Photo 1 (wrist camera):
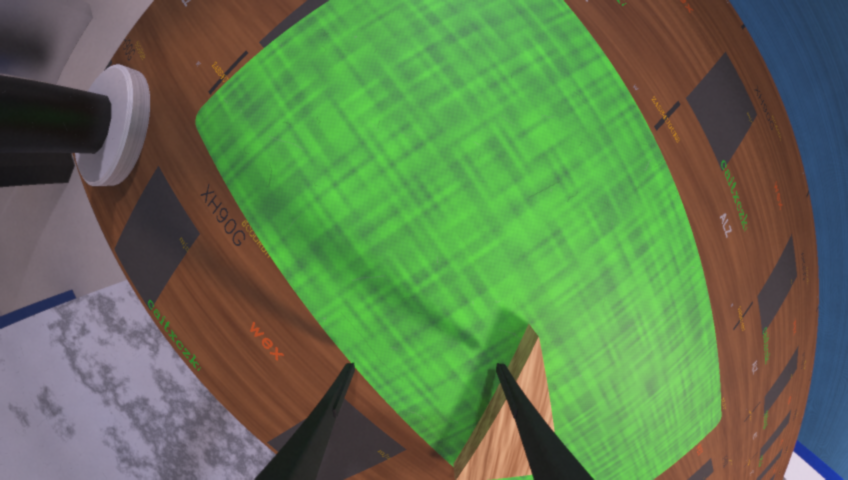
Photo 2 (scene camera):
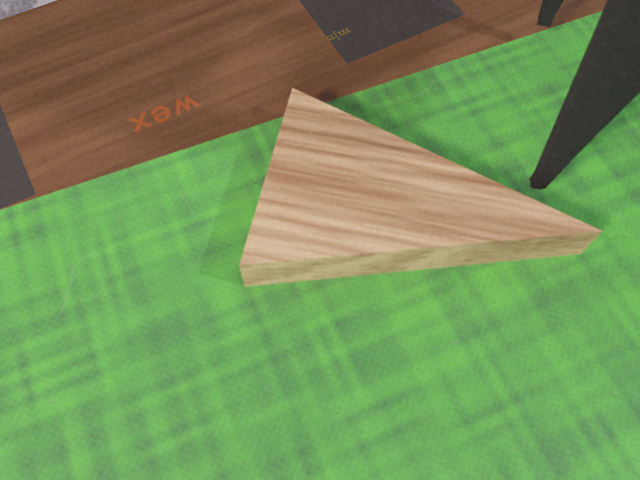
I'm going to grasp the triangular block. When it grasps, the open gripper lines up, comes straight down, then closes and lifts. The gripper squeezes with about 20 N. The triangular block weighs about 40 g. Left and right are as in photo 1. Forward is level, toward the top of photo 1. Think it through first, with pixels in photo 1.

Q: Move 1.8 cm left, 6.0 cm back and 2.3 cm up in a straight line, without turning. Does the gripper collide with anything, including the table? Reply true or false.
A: Path of the gripper's tip: [425, 368] to [393, 473]
Height above the table: 1.2 cm to 3.4 cm
Nothing is in the way.
Answer: false
